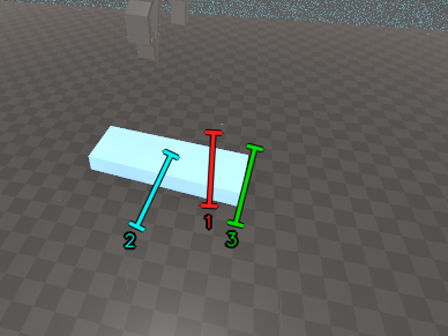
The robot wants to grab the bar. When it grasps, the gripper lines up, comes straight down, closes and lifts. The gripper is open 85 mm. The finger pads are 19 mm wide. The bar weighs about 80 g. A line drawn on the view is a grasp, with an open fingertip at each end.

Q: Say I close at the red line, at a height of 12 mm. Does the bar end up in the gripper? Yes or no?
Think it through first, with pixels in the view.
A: Open fingertips: (209, 205) and (213, 132)
Way in: clear.
The fingers overlap it by 4 mm from their tips.
Width at the pads: 45 mm
Once gripped, the pads press on it about 5° from head-on.
Weight: about 80 g
Center of mass: (168, 162), 38 mm horizontally from the middle of where it's gripped
The pads can hold that.
Answer: Yes
